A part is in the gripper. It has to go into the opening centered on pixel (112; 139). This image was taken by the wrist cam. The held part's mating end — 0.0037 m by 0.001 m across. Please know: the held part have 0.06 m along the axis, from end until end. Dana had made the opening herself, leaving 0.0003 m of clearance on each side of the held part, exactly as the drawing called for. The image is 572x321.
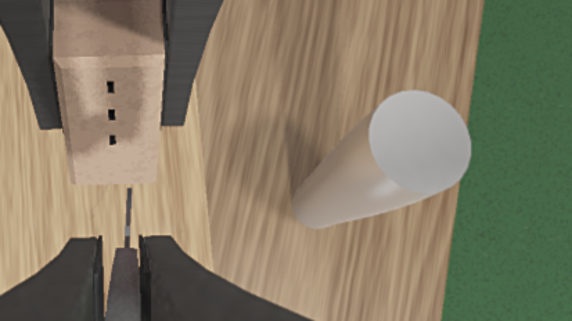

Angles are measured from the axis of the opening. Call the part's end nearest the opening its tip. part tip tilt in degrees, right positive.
4
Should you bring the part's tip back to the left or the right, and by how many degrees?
The left, 4°
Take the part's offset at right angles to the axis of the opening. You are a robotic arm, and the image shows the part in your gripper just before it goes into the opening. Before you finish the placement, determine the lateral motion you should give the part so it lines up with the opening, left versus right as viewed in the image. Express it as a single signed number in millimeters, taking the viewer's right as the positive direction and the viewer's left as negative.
-3.3 mm
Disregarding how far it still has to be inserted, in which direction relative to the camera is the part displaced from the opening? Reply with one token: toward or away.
toward
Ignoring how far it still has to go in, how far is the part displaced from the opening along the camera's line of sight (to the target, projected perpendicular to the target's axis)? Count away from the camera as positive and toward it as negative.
-18.5 mm
